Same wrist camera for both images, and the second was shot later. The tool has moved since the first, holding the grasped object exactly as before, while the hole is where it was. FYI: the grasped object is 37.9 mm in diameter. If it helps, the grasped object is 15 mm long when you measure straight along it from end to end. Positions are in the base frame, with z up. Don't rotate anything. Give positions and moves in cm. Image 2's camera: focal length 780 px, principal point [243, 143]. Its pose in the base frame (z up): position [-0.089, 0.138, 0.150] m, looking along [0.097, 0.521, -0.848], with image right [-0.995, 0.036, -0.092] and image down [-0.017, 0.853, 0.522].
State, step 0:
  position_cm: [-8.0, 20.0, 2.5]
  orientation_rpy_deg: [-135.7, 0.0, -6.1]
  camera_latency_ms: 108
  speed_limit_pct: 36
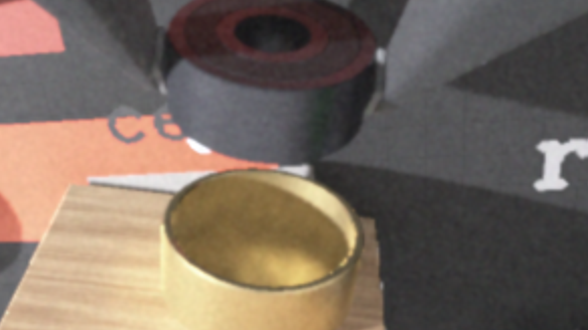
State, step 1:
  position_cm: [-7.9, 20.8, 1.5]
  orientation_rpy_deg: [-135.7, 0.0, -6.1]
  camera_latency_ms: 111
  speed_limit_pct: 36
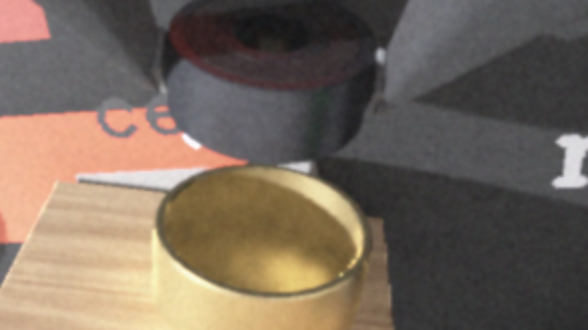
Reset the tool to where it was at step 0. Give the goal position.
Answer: [-8.0, 20.0, 2.5]
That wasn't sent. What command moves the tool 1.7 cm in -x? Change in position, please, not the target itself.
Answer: [-1.7, 0.0, 0.0]
